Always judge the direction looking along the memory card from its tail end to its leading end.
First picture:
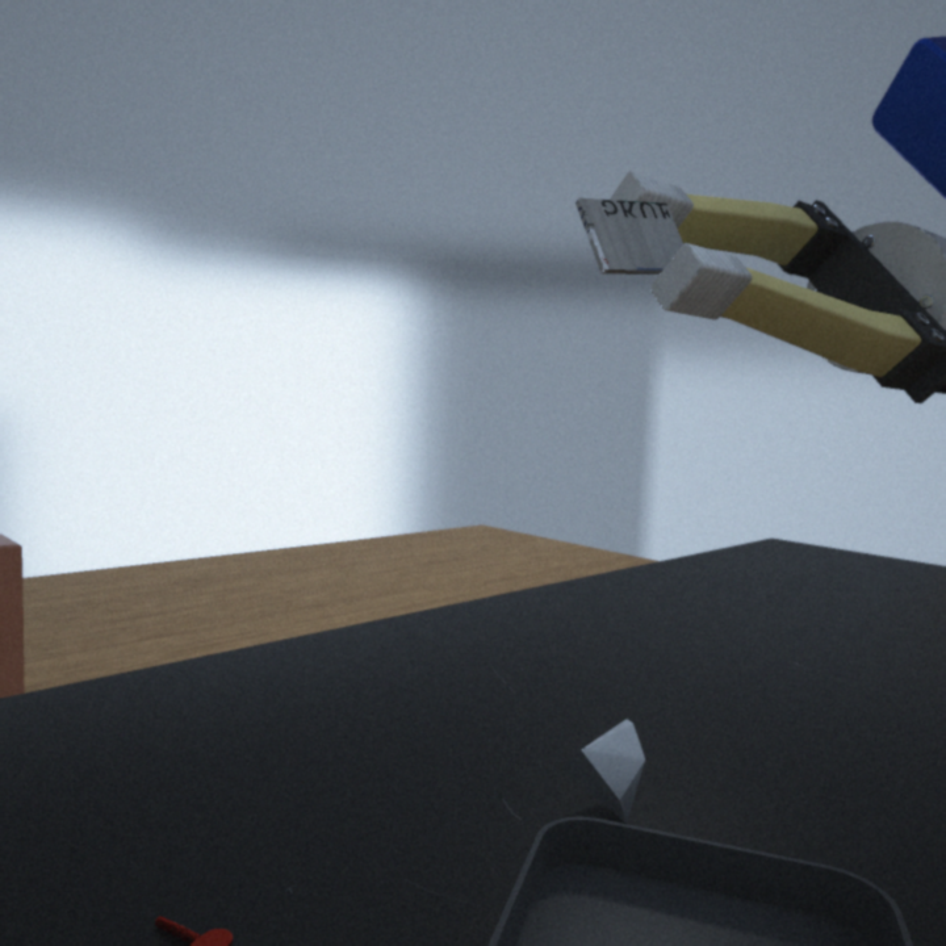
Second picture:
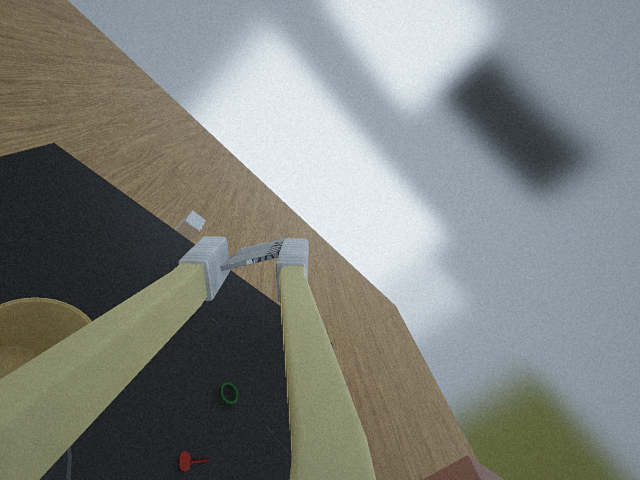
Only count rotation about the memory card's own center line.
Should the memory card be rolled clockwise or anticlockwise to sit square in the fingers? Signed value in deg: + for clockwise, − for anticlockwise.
15

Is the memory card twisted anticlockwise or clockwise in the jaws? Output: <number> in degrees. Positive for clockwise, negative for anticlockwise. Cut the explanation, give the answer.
-15
